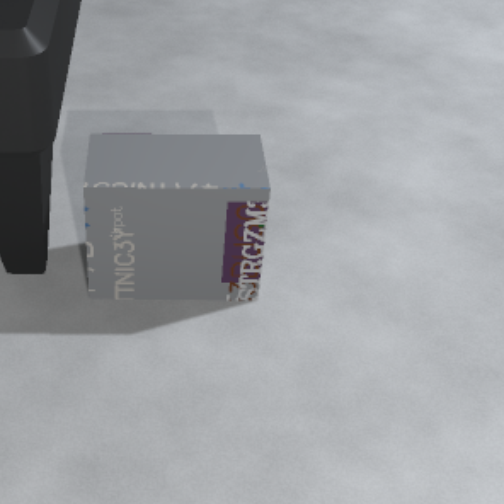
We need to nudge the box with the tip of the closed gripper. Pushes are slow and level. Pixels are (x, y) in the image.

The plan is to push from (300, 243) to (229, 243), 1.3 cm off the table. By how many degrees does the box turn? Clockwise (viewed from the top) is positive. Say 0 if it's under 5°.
0

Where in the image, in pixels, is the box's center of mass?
(174, 217)

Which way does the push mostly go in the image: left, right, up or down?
left
